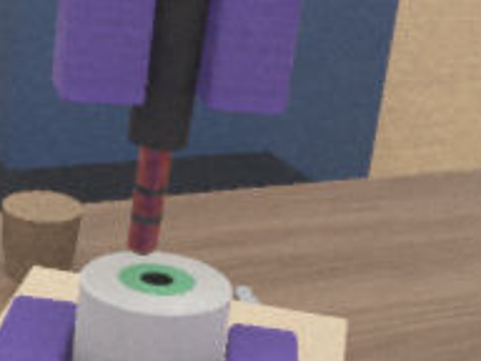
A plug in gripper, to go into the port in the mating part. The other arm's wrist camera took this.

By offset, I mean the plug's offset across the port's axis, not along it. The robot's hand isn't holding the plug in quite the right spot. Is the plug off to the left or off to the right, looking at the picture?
It's off to the left.
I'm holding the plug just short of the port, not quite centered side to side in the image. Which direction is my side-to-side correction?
Rightward.
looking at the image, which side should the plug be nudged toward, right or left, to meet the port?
right
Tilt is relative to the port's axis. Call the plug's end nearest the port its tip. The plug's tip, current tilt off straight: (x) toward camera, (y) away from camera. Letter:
y
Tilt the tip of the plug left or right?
Right
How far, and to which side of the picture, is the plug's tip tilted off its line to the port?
2° to the left
